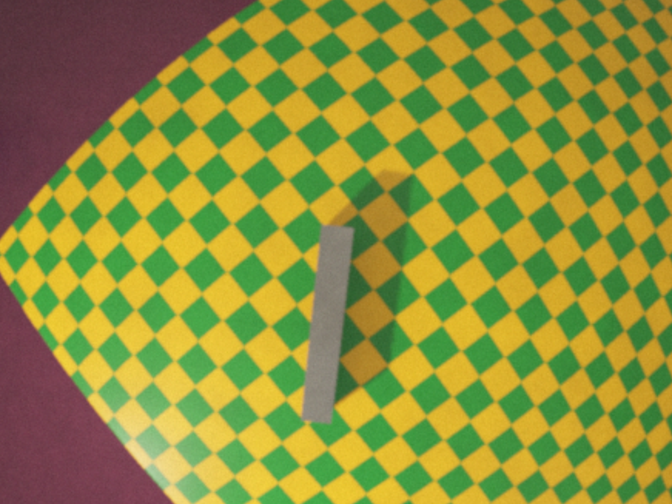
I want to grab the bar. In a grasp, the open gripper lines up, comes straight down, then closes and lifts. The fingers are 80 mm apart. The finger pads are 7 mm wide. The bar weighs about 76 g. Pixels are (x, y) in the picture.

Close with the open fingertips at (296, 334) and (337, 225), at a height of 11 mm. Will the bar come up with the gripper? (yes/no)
no
